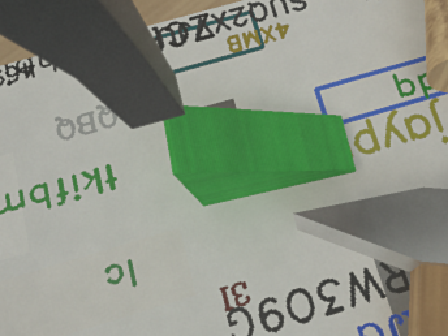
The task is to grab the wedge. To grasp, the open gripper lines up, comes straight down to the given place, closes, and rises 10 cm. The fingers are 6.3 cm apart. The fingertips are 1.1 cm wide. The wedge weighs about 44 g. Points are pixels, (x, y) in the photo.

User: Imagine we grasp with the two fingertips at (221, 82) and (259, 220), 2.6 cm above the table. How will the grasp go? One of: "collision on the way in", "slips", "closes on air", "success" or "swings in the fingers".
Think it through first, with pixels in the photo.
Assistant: Way in: clear.
The fingers overlap it by 0.9 cm from their tips.
Width at the pads: 2.7 cm
Once gripped, the pads press on it head-on.
Weight: about 44 g
Center of mass: (246, 153), 0.2 cm horizontally from the middle of where it's gripped
The pads can hold that.
Answer: success
